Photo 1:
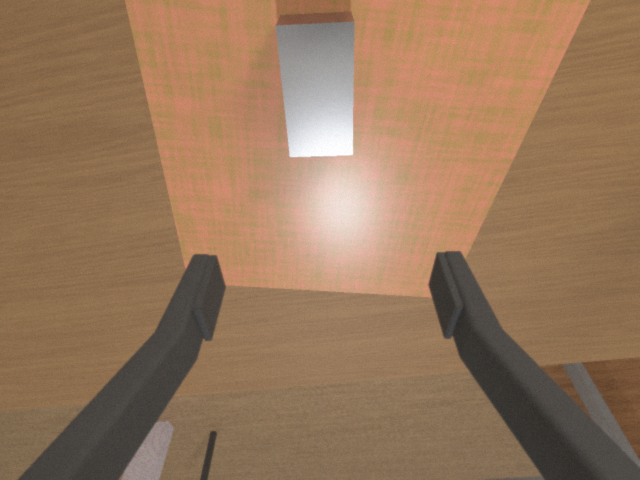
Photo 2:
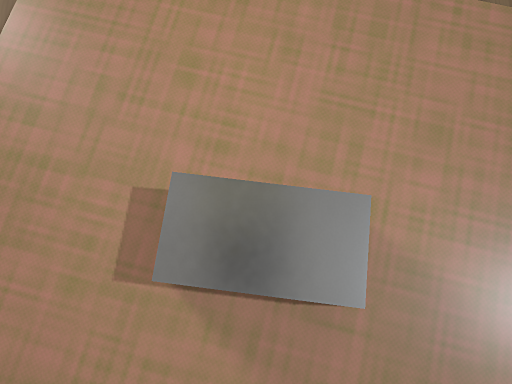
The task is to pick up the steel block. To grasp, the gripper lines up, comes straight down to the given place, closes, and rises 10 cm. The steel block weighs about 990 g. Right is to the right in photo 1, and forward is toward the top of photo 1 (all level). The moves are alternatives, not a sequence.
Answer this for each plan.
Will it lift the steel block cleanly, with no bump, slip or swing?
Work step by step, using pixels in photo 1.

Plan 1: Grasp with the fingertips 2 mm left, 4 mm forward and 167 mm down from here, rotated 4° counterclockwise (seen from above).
Open fingertips: (273, 74) and (366, 65)
Their height above the table: 38 mm
Way in: clear.
Between the pads: nothing. They close 5 mm short of it.
Answer: No

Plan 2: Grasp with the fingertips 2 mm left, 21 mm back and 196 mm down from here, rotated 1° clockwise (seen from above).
Open fingertips: (280, 94) and (360, 93)
Their height above the table: 8 mm
Way in: clear.
The fingers overlap it by 24 mm from their tips.
Width at the pads: 46 mm
Once gripped, the pads press on it head-on.
Weight: about 990 g
Center of mass: (318, 88), 6 mm horizontally from the middle of where it's gripped
The pads can hold that.
Answer: Yes
